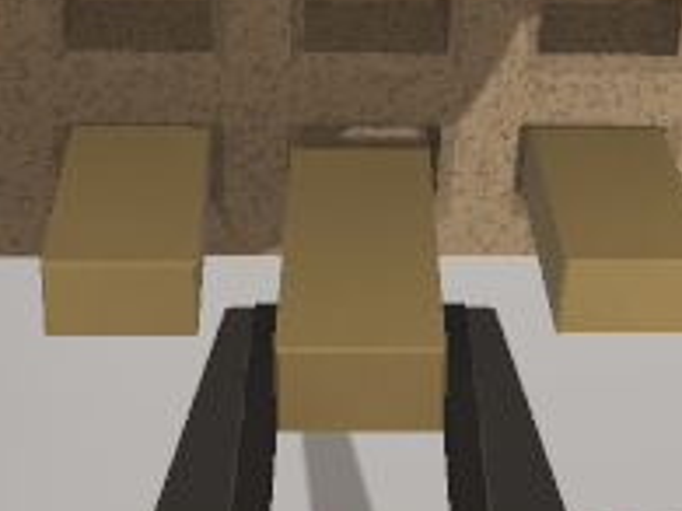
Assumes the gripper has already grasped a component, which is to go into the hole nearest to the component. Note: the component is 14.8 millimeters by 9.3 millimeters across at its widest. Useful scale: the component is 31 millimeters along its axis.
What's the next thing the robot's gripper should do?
Swing the component's tail end 3 degrees right and 4 degrees away from the camera, pivoting on its tip. Twist it 2 degrees clockwise, as seen from its tail end. Move the component 1.2 mm right and 0.6 mm away from the camera. Then guide it straight in.
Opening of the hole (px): [369, 172]
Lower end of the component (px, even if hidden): [360, 182]
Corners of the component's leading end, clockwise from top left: [295, 149], [425, 149], [424, 215], [296, 215]
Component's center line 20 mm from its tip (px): [360, 309]
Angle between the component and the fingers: 0 degrees
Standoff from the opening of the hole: 2.2 mm
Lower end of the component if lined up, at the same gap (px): [371, 186]
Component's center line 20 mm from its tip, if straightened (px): [370, 321]
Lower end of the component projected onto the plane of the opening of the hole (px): [359, 169]
